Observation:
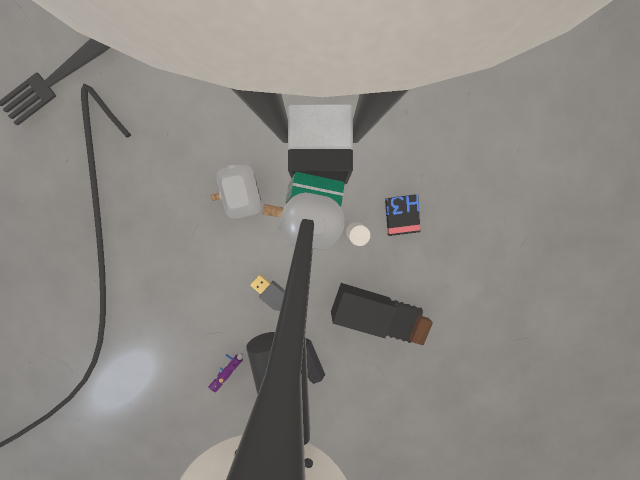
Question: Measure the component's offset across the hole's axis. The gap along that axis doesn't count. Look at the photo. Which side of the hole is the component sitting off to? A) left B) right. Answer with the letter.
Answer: A

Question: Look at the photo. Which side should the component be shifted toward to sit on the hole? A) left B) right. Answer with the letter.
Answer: B

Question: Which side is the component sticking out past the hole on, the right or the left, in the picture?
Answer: left

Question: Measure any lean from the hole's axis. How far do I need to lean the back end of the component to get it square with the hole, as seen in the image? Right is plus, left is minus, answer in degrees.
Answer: 9°

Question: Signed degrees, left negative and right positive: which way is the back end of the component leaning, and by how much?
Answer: -9°
